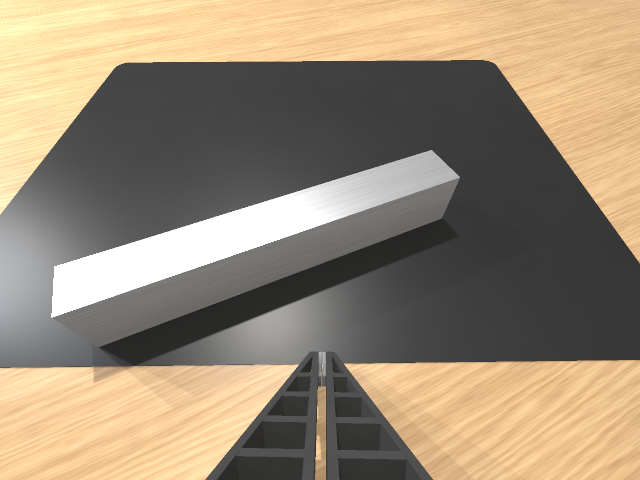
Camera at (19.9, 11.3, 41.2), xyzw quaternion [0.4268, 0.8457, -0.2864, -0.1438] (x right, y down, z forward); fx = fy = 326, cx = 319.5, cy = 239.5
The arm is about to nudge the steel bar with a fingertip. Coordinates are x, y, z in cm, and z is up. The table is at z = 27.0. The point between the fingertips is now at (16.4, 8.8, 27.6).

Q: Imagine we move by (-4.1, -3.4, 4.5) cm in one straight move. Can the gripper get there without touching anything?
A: Yes
